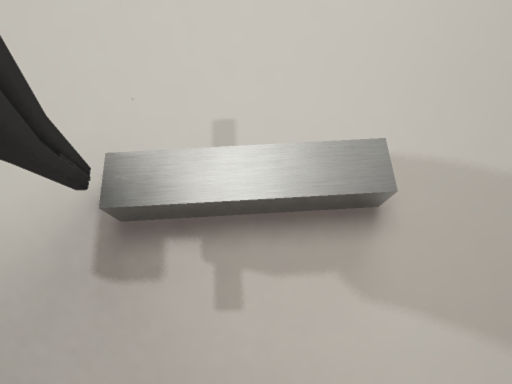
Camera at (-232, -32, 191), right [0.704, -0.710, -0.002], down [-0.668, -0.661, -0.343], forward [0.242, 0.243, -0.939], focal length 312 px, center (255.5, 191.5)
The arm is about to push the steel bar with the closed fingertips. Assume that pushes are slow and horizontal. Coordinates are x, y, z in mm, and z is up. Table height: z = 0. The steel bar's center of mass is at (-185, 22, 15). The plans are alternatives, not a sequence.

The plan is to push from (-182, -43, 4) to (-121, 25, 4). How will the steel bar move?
It slides, and turns counterclockwise by about 40° (seen from above).

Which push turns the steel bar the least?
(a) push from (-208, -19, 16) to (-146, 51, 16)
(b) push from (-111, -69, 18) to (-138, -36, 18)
(b)
